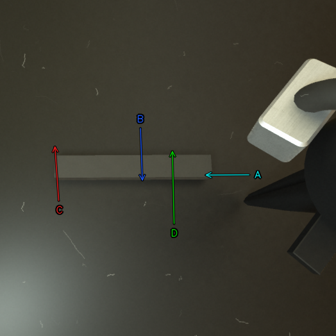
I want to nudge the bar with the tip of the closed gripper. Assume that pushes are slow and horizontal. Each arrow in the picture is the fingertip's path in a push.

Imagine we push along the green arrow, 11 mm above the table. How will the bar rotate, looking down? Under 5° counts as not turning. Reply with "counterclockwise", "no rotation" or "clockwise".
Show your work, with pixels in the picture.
The push goes from [174, 223] to [172, 151].
In the picture, it goes mostly up.
The center of mass is at [132, 167].
The push's line passes right of the center of mass.
Pushing up, right of the center of mass, turns it counterclockwise.
Answer: counterclockwise
